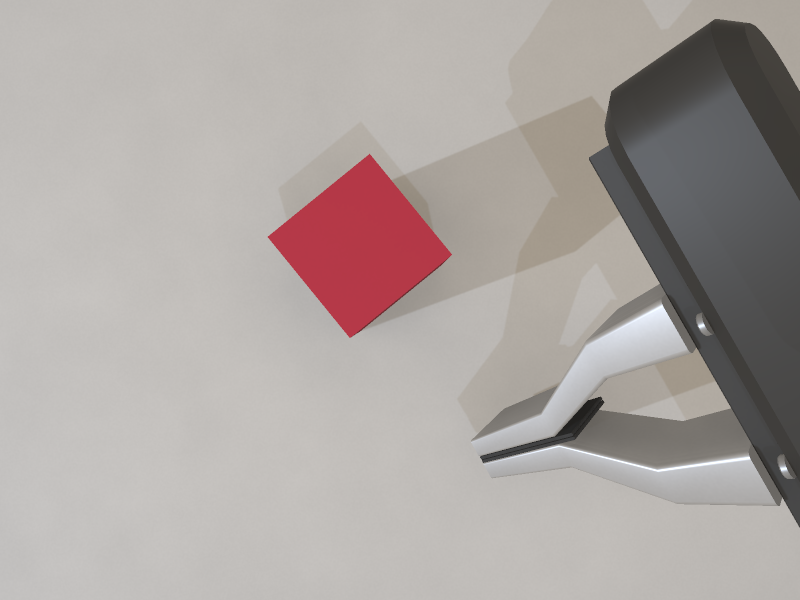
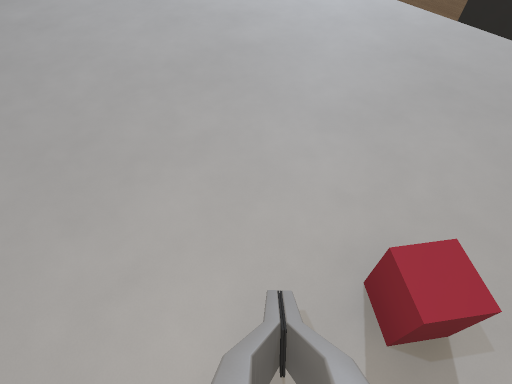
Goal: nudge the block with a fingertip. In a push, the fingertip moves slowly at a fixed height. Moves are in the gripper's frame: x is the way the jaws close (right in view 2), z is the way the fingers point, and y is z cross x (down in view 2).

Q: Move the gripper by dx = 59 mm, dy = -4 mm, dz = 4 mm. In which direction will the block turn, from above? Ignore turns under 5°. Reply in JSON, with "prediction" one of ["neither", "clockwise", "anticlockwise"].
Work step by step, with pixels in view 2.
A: The push goes from [279, 309] to [391, 301].
In view 2, it goes mostly right.
The center of mass is at [420, 294]. Projected to the push's height, it's at [414, 299].
The push's line passes through the center of mass.
Pushing right, through the center of mass, slides it with almost no turn.
Answer: {"prediction": "neither"}

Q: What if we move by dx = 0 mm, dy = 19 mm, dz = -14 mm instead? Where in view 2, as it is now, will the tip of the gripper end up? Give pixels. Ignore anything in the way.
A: [279, 363]
